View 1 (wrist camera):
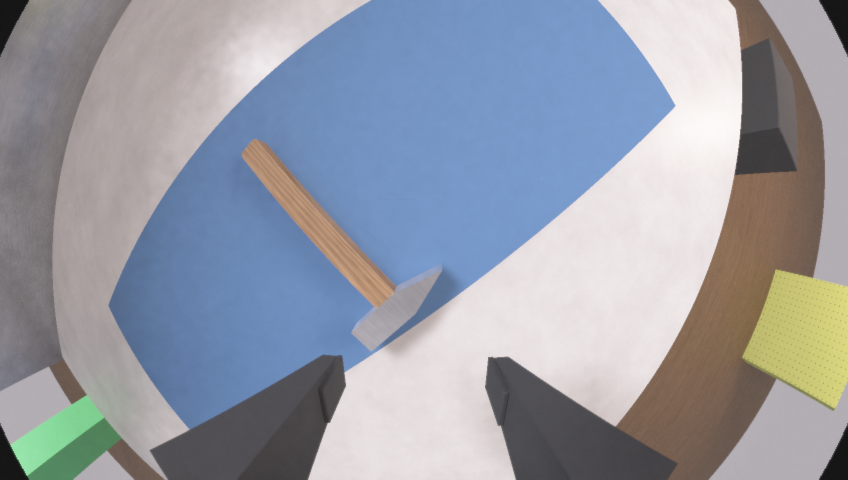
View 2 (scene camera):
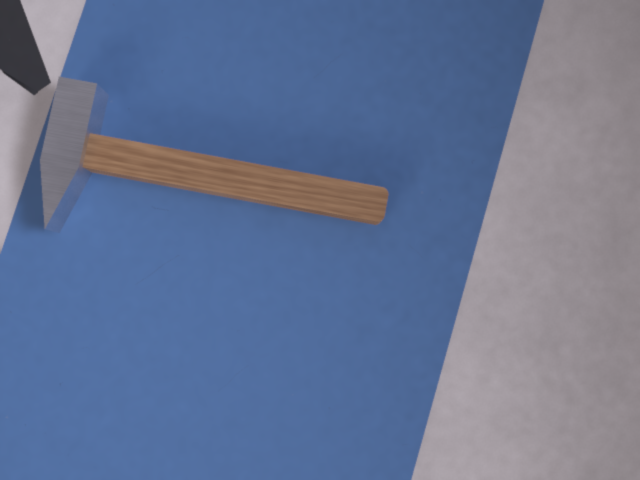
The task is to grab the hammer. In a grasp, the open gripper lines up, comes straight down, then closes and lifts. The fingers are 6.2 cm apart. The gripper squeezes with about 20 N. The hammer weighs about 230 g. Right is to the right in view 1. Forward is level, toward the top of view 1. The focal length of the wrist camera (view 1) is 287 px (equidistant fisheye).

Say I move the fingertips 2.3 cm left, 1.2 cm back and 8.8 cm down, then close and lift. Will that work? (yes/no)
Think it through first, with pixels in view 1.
Open fingertips: [346, 321] and [430, 323]
Their height above the table: 1.1 cm
Way in: clear.
The fingers overlap it by 0.9 cm from their tips.
Width at the pads: 4.1 cm
Once gripped, the pads press on it head-on.
Weight: about 230 g
Center of mass: [383, 299], 1.7 cm horizontally from the middle of where it's gripped
The pads can hold that.
Answer: yes

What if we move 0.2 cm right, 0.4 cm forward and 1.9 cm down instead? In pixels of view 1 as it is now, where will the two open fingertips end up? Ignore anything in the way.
[357, 344] and [483, 345]

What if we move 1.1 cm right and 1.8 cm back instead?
[371, 404] and [505, 402]

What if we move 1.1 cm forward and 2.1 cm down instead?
[353, 330] and [479, 331]

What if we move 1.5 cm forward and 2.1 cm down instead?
[352, 323] and [480, 324]

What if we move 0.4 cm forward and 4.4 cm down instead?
[363, 325] and [471, 326]

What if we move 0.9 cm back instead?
[346, 387] and [484, 389]

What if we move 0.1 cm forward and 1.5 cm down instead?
[352, 353] and [481, 355]

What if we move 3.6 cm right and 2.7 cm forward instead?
[426, 317] and [569, 310]
